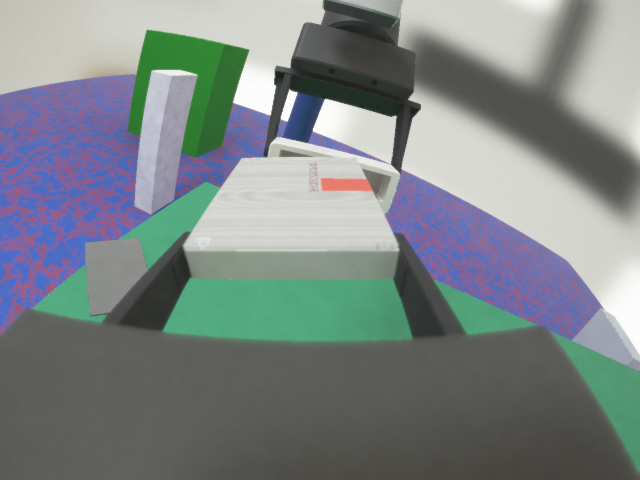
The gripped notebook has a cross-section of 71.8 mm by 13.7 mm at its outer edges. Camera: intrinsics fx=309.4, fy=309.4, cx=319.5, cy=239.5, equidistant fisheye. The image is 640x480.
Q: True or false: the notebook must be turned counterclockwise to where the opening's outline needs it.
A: False
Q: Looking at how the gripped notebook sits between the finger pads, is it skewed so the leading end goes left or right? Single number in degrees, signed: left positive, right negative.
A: 1
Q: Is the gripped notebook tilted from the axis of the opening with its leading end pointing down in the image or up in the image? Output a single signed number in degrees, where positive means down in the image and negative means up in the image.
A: -4
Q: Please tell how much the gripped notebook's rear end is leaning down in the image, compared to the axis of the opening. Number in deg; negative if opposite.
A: 4
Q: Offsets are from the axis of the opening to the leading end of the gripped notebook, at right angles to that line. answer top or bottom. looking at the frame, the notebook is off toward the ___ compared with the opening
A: top
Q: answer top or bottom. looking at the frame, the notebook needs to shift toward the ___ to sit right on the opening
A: bottom
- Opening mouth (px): (333, 175)
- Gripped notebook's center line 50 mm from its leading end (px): (295, 197)
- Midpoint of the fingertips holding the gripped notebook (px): (292, 241)
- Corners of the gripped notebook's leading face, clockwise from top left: (243, 159), (354, 158), (353, 175), (244, 176)
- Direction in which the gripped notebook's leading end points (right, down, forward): [-0.03, -0.51, 0.86]
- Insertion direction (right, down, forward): [-0.01, -0.45, 0.89]
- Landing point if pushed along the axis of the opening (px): (299, 163)
